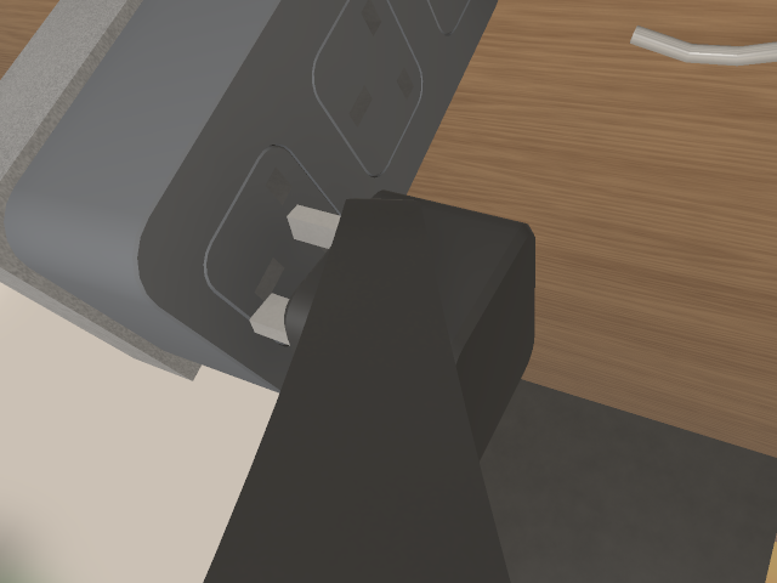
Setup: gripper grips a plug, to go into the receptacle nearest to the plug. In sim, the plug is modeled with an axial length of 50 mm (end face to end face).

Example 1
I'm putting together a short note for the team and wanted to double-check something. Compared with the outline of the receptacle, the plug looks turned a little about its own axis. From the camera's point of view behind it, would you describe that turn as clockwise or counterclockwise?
Clockwise
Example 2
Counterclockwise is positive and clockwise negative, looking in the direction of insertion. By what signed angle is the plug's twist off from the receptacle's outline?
-18.0°
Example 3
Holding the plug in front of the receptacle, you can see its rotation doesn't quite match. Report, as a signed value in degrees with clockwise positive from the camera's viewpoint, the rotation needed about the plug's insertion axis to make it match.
-18.0 degrees
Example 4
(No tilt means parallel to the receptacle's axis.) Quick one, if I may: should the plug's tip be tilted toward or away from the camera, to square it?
Away
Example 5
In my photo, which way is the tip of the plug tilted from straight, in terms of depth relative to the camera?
Toward the camera
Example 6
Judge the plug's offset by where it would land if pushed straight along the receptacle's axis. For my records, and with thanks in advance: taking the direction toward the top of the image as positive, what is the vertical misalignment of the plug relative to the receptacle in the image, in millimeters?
-8.0 mm
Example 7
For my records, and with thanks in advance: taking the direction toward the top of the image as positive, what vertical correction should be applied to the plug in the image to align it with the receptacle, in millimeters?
+8.0 mm
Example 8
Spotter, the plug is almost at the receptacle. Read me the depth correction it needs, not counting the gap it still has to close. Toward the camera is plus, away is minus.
-1.6 mm
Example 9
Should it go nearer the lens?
No
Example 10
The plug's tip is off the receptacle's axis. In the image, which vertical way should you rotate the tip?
Down
